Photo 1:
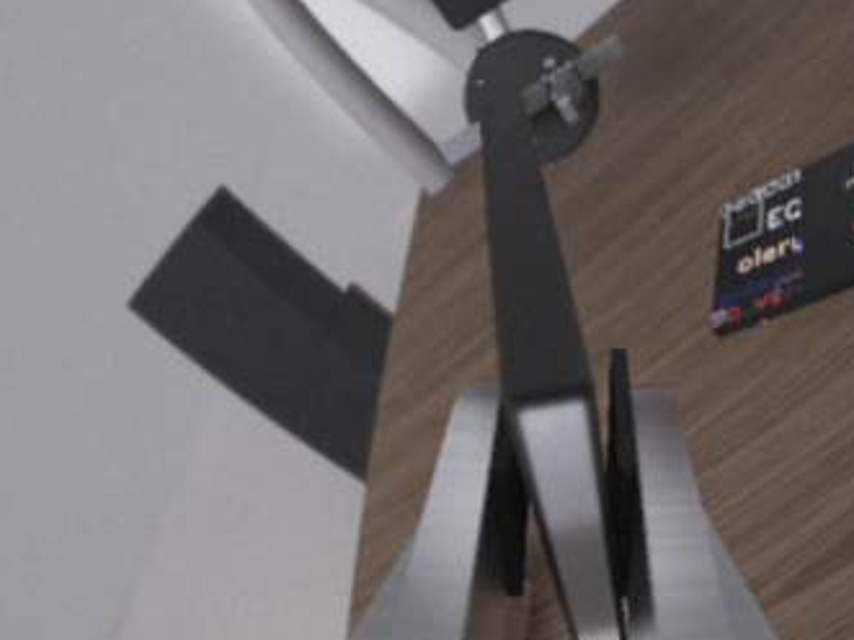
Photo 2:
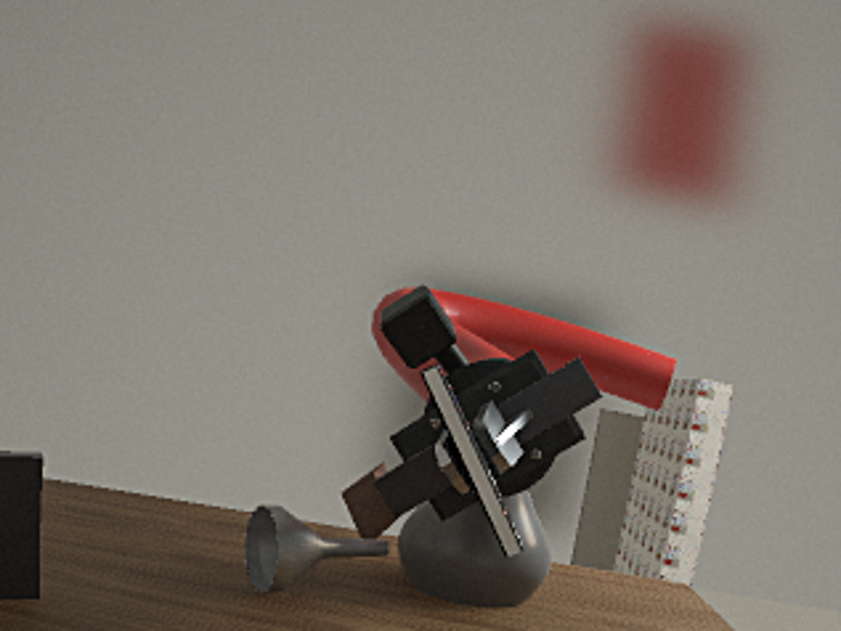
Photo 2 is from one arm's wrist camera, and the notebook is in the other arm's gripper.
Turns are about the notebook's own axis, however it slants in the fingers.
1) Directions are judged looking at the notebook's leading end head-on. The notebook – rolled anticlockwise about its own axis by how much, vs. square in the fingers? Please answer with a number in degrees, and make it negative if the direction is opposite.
-6
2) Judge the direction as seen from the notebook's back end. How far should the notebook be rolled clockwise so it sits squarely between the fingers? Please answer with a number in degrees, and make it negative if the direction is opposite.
6
